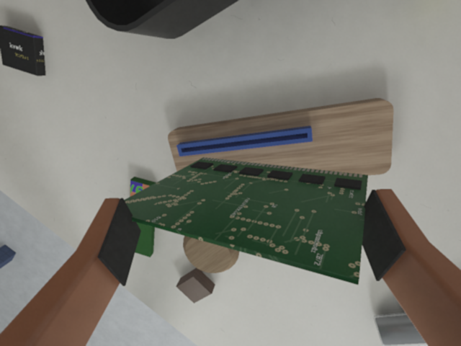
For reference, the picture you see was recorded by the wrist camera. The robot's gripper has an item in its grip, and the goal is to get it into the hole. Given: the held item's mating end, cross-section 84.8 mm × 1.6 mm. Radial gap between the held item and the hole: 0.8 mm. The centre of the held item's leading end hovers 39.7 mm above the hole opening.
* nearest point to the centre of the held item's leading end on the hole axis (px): (225, 165)
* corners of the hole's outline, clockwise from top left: (181, 148), (306, 132), (306, 137), (182, 152)
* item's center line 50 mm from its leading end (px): (226, 212)
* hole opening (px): (240, 143)
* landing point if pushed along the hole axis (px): (278, 143)

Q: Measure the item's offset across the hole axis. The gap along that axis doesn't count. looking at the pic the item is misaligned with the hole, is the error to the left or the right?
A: to the right
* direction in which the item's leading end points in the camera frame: [0.46, -0.34, 0.82]
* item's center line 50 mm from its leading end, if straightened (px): (262, 221)

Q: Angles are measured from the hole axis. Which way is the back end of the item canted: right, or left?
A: It's canted left.

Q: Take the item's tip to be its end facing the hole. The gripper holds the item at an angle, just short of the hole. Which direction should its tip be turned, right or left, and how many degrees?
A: Left, 14.3 degrees
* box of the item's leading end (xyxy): [206, 157, 363, 177]
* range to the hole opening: 17.3 cm

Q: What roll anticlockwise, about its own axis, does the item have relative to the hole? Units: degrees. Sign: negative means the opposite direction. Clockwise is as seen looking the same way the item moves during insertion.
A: -6.6

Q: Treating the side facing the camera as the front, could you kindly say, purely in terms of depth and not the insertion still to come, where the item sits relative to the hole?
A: In front of it
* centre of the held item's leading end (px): (273, 166)
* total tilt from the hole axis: 14.9 deg
